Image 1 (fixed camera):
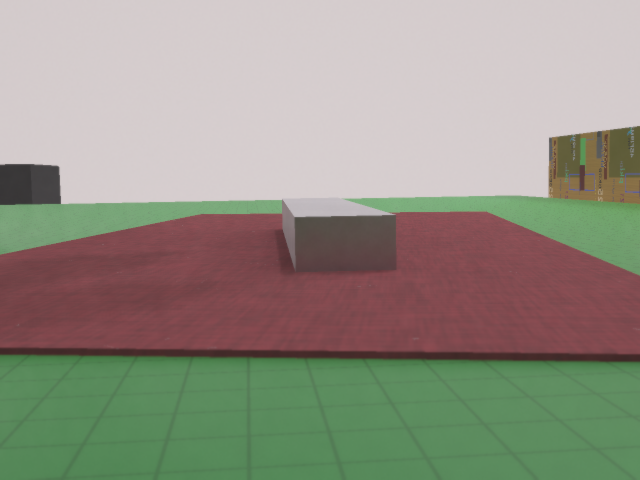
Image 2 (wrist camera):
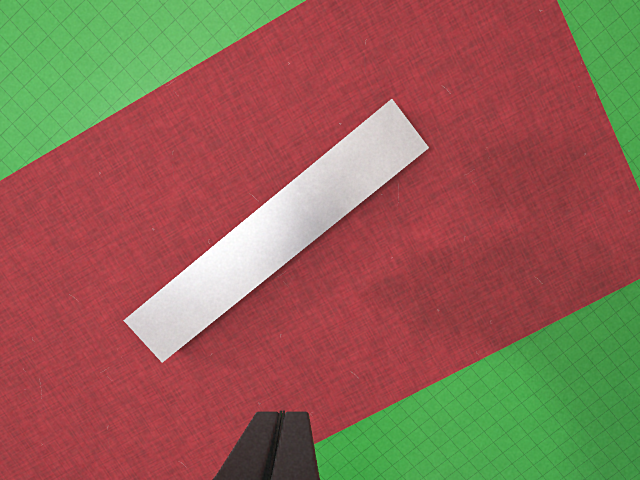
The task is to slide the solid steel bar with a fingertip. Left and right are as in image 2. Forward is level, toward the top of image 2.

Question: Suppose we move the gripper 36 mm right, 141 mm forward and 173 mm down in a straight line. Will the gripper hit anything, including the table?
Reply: No.
